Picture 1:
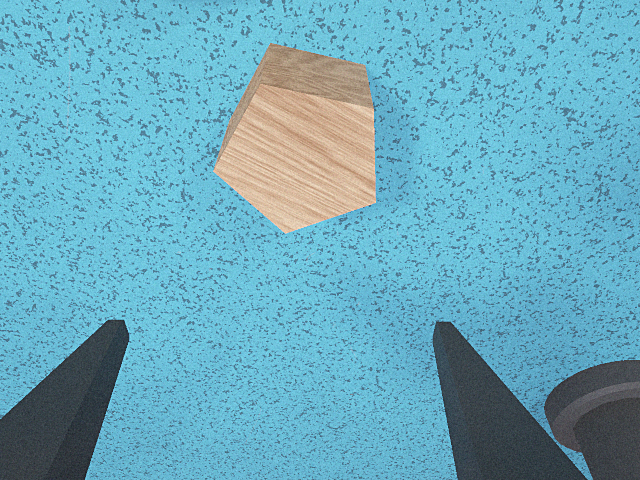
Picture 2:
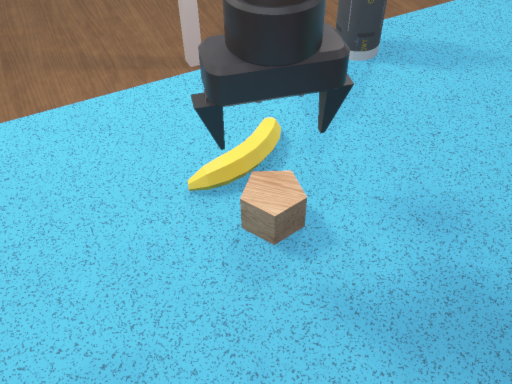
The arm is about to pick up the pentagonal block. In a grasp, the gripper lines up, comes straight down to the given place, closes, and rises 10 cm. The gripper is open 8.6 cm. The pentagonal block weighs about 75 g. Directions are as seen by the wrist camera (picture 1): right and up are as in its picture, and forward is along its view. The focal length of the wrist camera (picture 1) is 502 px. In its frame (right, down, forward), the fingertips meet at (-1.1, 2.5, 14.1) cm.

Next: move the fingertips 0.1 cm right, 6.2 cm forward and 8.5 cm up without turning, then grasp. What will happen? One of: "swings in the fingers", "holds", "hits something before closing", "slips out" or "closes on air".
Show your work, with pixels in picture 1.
Open fingertips: (189, 88) and (402, 91)
Their height above the table: 1.6 cm
Way in: clear.
The fingers overlap it by 2.8 cm from their tips.
Width at the pads: 5.2 cm
Once gripped, the pads press on it about 20° from head-on.
Weight: about 75 g
Center of mass: (303, 137), 1.8 cm horizontally from the middle of where it's gripped
The pads can hold that.
Answer: holds

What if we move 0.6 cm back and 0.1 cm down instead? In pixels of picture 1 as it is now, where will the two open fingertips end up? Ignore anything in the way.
(118, 334) and (438, 336)

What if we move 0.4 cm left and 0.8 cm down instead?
(111, 356) and (418, 358)

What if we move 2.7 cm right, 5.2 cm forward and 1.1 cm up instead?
(249, 274) and (472, 276)
